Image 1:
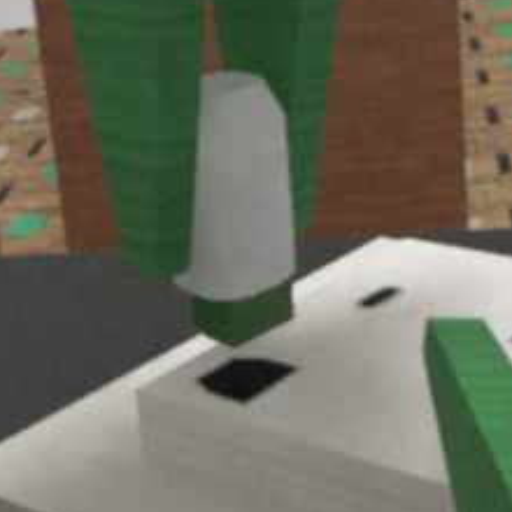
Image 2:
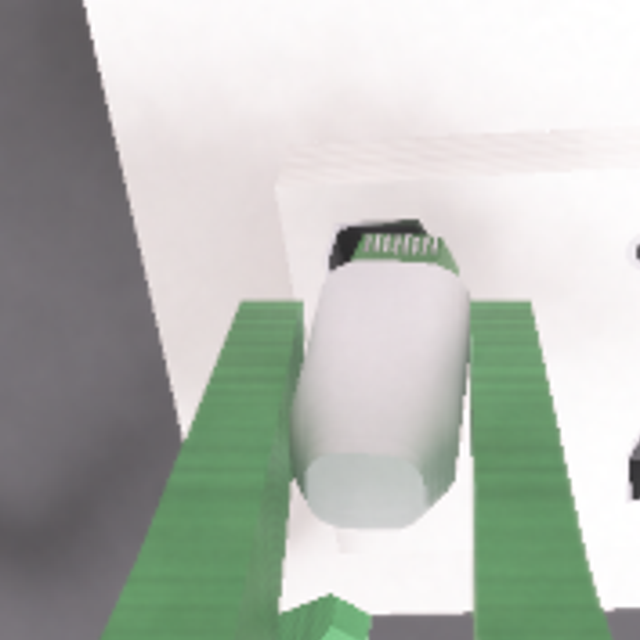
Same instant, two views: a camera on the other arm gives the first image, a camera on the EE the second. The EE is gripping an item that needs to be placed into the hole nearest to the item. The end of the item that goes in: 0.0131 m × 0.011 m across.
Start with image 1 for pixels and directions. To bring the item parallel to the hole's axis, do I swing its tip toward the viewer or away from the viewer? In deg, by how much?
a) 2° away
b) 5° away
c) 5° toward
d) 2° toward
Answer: d
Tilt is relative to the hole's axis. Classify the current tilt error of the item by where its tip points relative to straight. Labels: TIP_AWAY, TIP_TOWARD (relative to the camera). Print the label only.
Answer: TIP_AWAY
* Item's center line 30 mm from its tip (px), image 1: [224, 140]
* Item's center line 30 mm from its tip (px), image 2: [374, 435]
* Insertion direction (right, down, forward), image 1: [0.12, 0.94, 0.33]
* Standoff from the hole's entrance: 7 mm
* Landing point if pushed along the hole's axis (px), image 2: [408, 242]
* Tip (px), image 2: [404, 272]
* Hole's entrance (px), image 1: [243, 376]
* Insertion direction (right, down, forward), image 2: [0.06, -0.52, 0.85]
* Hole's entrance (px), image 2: [382, 264]
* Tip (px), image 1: [239, 325]
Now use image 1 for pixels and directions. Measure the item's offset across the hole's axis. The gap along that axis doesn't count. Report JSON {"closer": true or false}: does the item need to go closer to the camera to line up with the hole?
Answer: {"closer": true}
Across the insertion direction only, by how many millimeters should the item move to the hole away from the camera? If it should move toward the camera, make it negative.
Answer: -5 mm
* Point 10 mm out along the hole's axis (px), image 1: [237, 316]
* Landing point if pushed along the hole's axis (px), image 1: [243, 364]
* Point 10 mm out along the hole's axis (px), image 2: [374, 309]
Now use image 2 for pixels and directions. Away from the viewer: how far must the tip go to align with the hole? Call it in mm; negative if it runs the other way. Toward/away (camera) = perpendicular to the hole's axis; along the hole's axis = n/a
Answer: +4
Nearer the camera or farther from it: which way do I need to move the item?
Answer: Farther from it.
